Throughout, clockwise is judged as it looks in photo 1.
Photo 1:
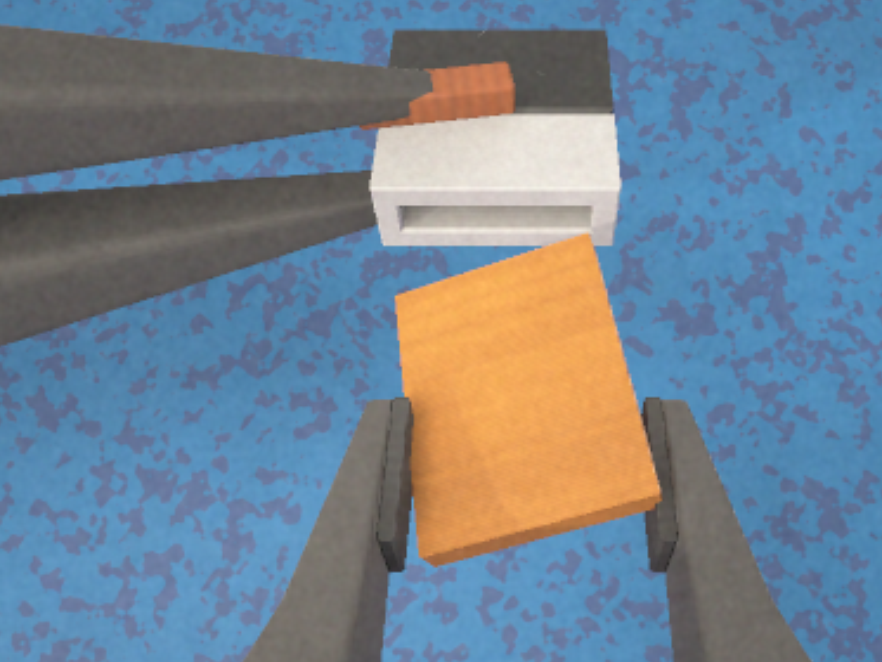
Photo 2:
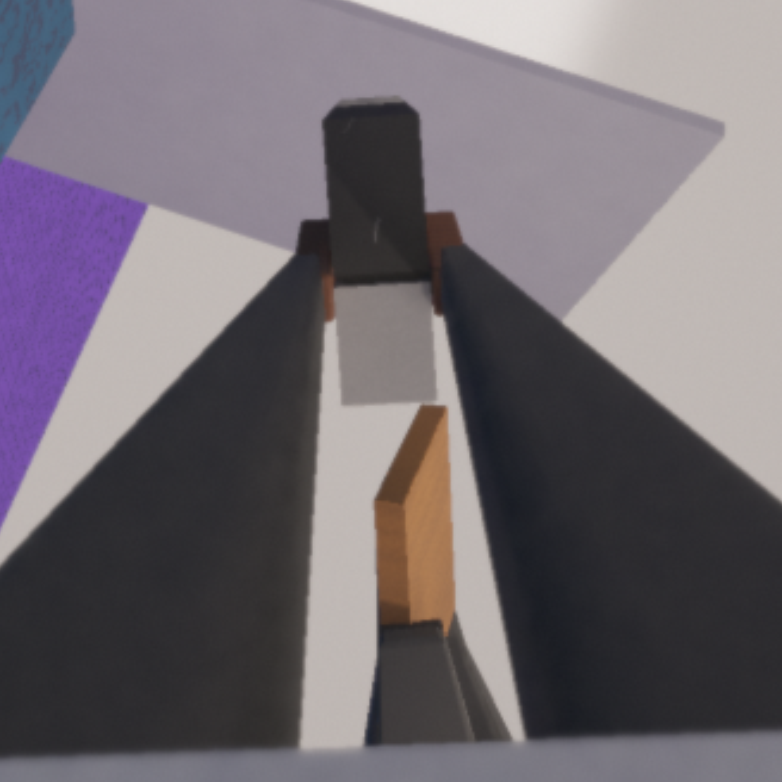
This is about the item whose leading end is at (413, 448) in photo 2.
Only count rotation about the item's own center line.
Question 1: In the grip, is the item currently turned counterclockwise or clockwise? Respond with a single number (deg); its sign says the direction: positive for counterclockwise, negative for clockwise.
17
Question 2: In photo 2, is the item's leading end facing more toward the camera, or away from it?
toward
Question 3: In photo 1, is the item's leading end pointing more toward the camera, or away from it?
away
